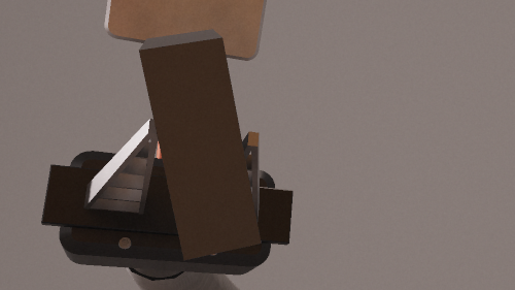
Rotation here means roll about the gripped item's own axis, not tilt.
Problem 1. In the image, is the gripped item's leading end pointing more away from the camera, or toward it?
Toward

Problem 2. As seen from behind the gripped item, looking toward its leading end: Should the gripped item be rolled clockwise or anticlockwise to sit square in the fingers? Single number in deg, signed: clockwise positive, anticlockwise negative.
-19
